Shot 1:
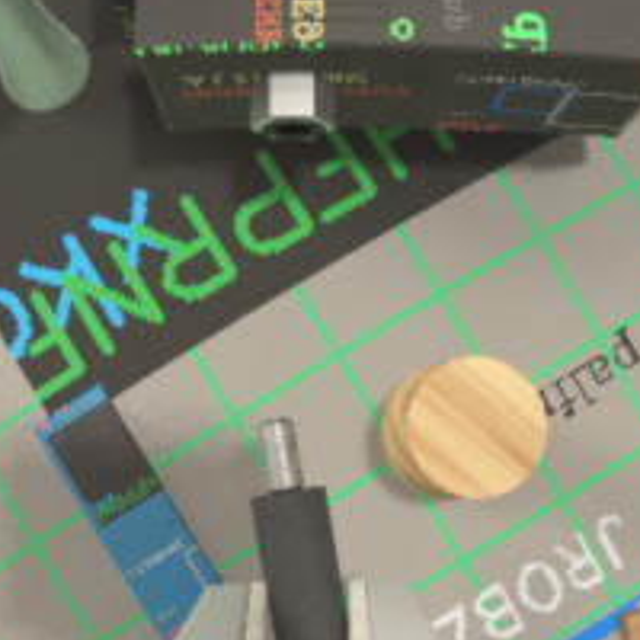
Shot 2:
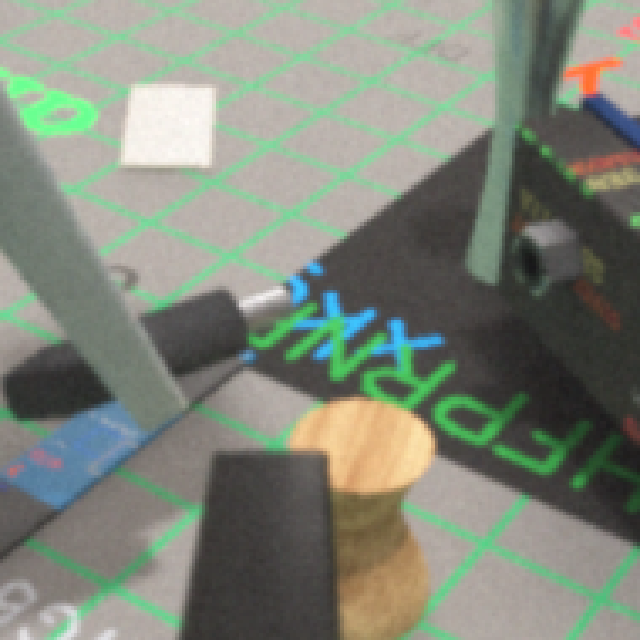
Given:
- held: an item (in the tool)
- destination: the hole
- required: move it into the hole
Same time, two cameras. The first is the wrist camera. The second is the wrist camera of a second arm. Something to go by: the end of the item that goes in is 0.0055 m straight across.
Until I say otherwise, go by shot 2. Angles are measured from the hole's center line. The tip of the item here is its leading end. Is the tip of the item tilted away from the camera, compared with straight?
Yes
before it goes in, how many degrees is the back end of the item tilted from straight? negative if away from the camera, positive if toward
+7°
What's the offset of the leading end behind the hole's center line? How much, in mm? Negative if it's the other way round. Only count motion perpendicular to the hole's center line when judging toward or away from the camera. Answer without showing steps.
+1.7
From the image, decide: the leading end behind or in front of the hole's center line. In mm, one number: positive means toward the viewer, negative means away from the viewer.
-1.7
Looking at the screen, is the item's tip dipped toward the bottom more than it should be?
No
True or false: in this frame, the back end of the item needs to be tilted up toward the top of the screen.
True
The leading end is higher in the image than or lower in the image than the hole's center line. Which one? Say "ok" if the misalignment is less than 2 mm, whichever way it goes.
Higher
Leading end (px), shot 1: (274, 419)
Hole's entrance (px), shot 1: (292, 129)
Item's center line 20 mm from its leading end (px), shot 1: (297, 551)
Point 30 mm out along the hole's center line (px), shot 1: (294, 318)
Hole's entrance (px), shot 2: (530, 263)
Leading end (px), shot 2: (288, 301)
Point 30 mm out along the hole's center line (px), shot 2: (378, 297)
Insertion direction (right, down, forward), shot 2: [0.88, -0.22, 0.42]
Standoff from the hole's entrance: 45.2 mm
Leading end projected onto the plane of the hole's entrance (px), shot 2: (522, 249)
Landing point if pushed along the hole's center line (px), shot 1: (273, 127)
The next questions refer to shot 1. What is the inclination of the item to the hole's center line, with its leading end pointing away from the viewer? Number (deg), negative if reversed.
0
